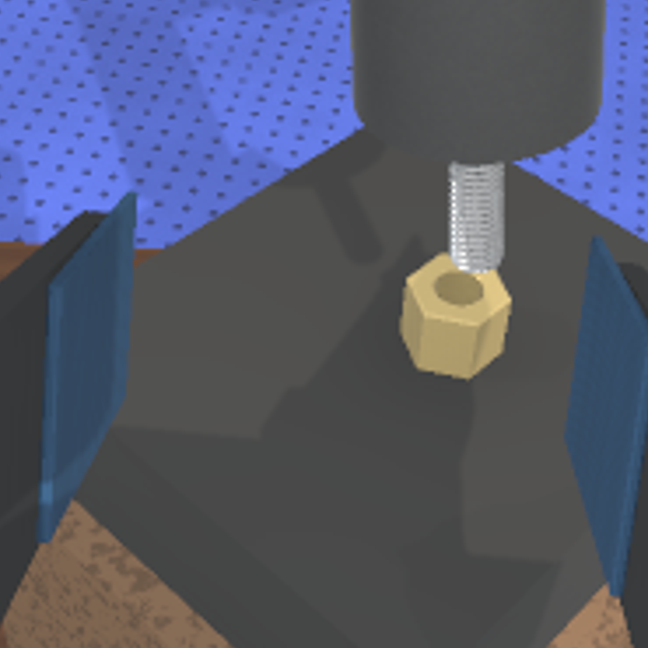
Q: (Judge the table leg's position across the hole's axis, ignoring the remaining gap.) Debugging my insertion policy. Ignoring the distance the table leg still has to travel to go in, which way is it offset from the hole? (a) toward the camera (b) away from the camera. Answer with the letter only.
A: a
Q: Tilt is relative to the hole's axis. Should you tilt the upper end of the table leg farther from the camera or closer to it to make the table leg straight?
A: closer
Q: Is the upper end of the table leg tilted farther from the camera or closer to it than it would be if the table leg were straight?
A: farther
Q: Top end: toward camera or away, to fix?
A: toward
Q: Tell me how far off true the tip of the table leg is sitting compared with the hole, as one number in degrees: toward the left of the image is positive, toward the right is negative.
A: -7°
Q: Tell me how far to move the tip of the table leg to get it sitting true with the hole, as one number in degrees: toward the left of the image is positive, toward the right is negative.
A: 7°
